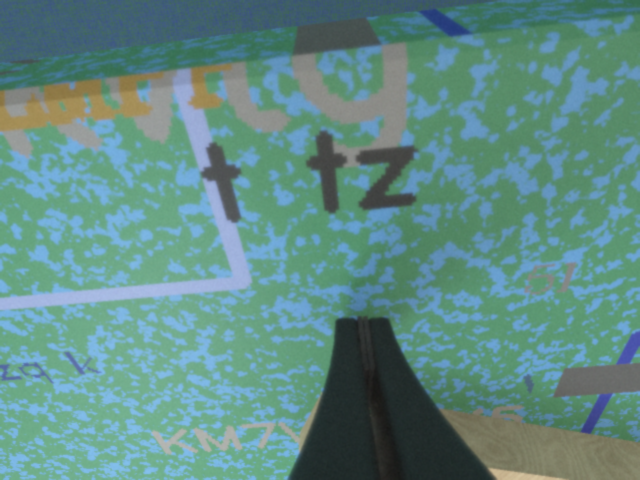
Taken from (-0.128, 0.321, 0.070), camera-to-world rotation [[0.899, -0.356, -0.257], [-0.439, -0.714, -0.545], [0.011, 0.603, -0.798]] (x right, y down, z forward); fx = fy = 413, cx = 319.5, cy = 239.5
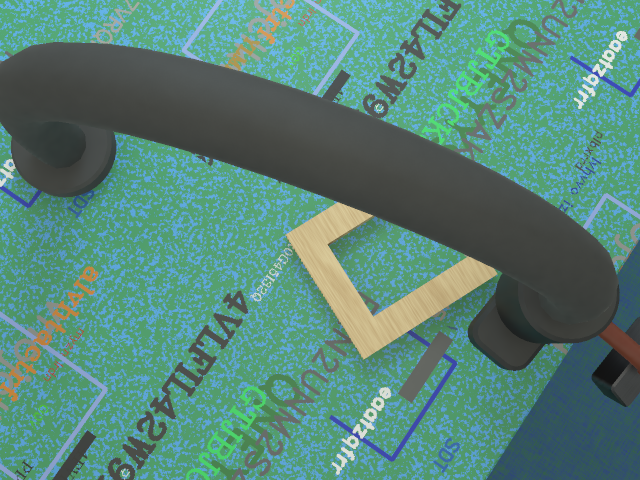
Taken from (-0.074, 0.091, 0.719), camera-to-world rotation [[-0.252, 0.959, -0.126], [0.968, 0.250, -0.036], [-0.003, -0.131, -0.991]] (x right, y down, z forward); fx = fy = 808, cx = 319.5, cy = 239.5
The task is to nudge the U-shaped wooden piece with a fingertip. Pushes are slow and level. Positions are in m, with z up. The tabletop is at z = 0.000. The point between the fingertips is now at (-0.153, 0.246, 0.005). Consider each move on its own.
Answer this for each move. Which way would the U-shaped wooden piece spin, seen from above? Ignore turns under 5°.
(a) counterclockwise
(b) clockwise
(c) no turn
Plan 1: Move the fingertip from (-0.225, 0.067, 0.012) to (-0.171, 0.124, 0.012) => b
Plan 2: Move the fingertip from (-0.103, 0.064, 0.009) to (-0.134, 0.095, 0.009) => c
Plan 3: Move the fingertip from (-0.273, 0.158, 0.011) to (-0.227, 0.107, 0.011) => a
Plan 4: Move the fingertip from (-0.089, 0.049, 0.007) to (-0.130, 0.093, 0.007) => c
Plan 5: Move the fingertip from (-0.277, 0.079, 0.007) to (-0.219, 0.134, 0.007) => b
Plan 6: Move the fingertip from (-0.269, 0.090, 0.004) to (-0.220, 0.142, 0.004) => b
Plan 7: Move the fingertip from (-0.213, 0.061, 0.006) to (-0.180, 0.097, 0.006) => c
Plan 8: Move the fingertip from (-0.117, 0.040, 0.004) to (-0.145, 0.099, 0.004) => c
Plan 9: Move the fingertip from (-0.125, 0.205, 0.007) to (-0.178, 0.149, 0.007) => a
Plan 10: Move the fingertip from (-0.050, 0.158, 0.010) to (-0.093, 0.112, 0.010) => b
